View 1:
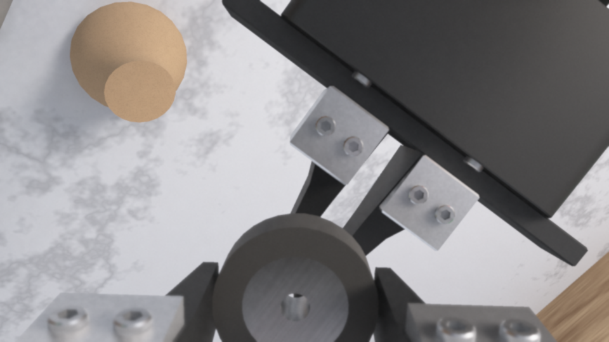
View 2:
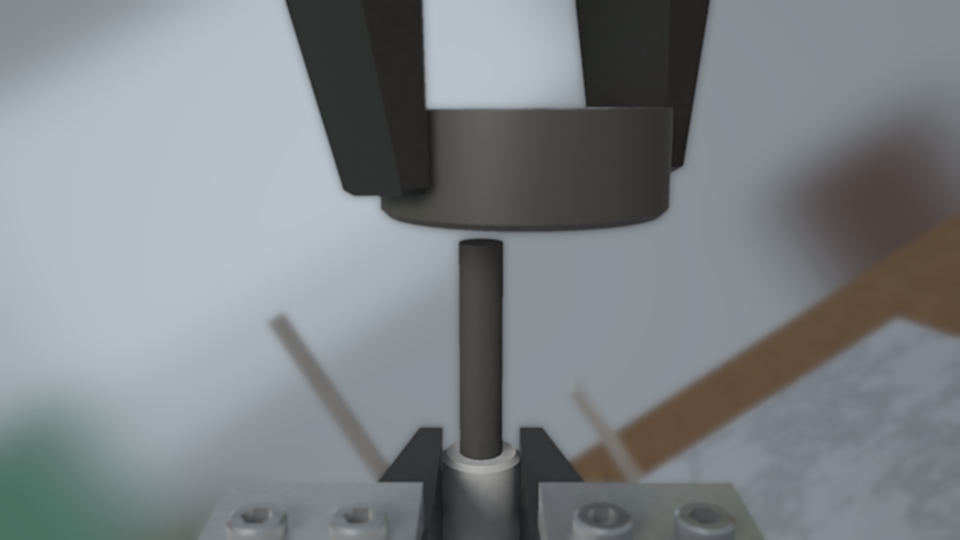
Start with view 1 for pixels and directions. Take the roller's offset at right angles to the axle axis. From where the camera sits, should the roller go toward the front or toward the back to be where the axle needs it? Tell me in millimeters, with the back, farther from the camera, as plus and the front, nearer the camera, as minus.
+5 mm
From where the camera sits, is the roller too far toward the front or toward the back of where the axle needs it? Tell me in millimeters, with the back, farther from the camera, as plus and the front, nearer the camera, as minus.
-5 mm
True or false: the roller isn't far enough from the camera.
True
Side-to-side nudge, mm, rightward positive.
2 mm
